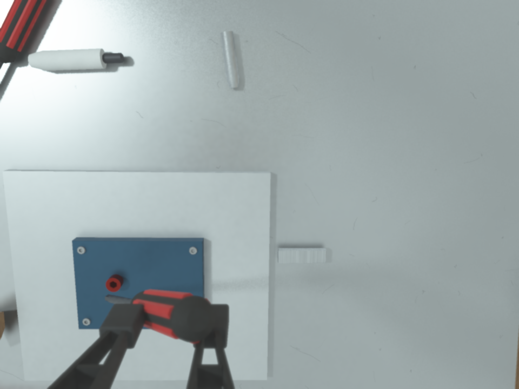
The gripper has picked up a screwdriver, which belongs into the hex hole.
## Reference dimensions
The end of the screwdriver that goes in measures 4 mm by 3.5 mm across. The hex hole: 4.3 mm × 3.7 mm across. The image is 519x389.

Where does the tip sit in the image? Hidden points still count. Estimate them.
(108, 298)

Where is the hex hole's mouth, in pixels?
(113, 285)

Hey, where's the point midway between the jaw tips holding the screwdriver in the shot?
(171, 313)

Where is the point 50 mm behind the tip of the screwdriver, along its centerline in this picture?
(127, 302)

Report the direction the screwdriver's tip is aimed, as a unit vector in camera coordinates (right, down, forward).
[-0.47, 0.17, 0.87]

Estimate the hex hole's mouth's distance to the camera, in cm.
27.2 cm

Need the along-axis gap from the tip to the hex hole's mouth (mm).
21 mm

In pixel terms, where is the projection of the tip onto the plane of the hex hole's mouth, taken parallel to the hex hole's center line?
(119, 282)

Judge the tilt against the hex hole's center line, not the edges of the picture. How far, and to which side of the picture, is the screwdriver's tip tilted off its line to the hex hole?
27° to the left

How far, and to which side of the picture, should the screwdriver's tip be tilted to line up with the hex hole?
27° to the right

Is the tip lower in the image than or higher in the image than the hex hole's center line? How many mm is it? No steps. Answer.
Higher, 1 mm

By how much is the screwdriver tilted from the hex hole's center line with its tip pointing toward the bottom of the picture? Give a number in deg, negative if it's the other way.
+20

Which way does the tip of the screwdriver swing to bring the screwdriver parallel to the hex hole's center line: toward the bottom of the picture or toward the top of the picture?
Up

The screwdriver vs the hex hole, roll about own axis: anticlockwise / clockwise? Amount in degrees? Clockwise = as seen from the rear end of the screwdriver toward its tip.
Can't tell exactly from this view: probably between 5° clockwise and 32° anticlockwise. A closer look or another angle would help.
